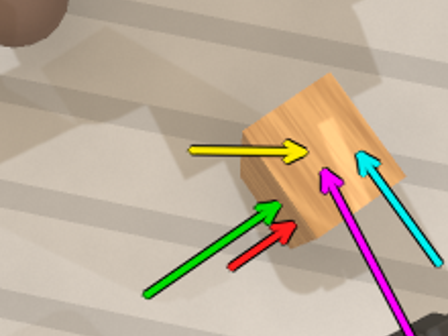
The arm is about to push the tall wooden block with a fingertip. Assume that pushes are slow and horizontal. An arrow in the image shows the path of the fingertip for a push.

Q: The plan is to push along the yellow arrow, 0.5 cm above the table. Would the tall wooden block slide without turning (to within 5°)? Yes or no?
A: No
